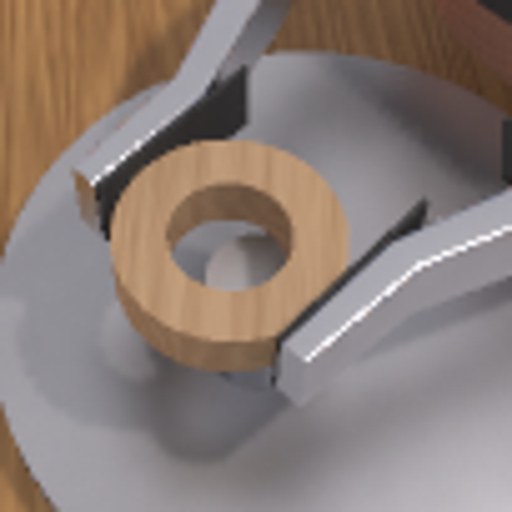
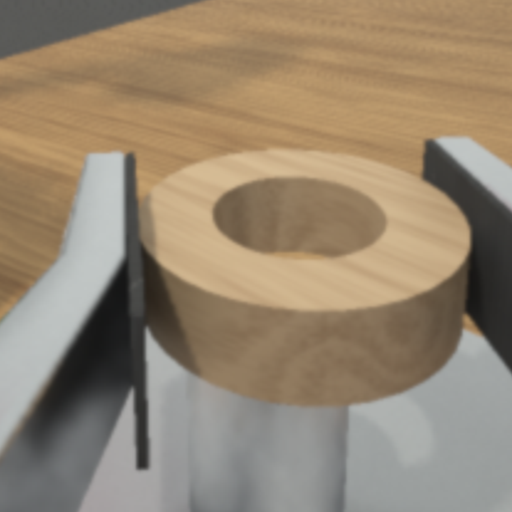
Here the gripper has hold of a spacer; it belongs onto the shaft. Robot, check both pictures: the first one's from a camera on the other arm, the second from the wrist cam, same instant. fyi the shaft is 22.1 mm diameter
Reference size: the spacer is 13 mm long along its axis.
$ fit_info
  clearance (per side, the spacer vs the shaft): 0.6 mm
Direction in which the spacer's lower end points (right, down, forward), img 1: [0.03, 0.38, 0.92]
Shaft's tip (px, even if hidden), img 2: (267, 339)
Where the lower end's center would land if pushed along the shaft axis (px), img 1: (228, 279)
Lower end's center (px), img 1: (228, 270)
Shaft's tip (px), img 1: (261, 281)
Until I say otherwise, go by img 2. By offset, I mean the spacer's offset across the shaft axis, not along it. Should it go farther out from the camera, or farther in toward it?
Farther in toward the camera, 5.3 mm.
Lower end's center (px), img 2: (296, 295)
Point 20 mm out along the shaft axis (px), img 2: (269, 203)
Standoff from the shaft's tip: 3.5 mm
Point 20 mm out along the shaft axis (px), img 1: (265, 225)
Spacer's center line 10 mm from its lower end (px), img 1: (230, 243)
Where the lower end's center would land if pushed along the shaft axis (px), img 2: (296, 318)
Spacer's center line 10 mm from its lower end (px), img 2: (297, 231)
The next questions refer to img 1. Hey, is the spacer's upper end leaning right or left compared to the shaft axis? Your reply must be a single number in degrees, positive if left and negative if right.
-1
